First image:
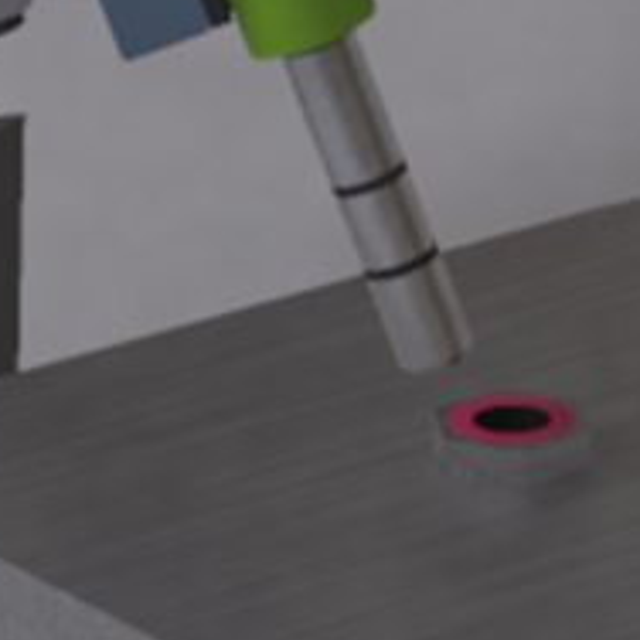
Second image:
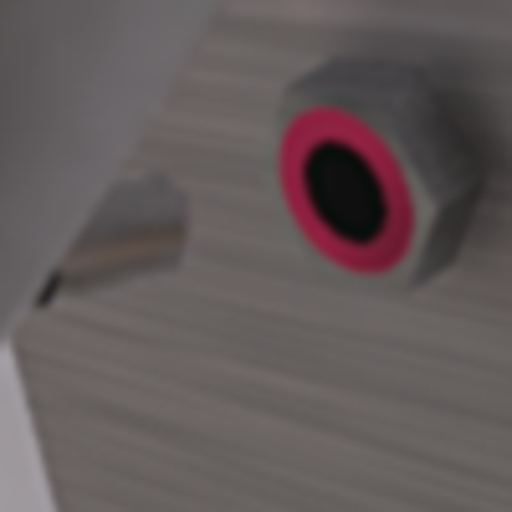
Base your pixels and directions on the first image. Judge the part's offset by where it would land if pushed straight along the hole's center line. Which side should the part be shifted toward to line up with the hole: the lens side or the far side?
the far side
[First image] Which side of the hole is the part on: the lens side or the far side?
the lens side
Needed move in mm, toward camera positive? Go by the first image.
-3.9 mm
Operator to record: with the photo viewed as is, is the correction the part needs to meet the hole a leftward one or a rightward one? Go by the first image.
Rightward
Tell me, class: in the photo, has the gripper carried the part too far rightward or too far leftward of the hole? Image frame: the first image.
It has carried it too far leftward.
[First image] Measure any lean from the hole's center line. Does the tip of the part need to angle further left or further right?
Further left
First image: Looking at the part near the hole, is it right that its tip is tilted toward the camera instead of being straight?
Yes
